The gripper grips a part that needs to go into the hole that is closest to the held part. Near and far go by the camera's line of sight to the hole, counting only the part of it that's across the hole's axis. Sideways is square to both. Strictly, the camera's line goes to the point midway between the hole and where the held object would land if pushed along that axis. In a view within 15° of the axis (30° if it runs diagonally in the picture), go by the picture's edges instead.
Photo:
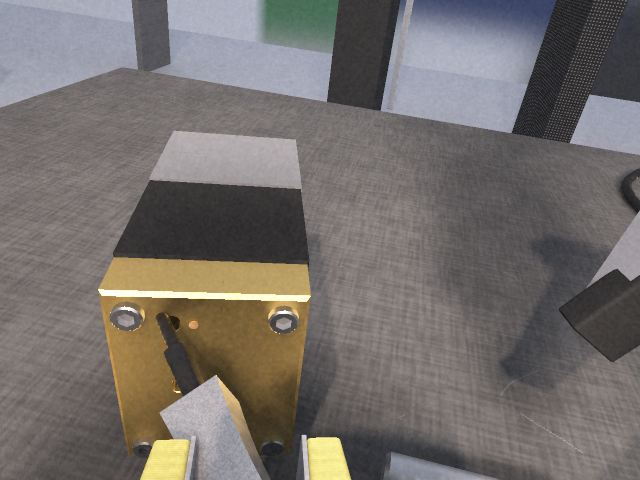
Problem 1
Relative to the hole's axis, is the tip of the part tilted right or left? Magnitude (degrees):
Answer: Left, 26.0 degrees
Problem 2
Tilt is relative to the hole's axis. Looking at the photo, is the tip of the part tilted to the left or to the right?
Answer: To the left.
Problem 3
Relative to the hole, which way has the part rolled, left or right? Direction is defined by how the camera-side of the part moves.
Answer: Left
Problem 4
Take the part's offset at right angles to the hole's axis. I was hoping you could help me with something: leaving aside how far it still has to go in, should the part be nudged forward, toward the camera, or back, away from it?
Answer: back
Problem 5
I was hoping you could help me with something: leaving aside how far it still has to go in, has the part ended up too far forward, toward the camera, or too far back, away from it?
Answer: forward
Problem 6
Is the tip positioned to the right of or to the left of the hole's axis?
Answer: Left
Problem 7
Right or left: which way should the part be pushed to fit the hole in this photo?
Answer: It should be pushed to the right.
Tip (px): (162, 318)
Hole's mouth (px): (173, 323)
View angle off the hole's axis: 43.6 degrees
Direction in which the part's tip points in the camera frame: [-0.51, -0.53, 0.67]
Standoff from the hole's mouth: 1.6 mm
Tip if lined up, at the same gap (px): (171, 329)
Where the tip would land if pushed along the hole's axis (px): (164, 313)
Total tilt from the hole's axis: 26.3 degrees
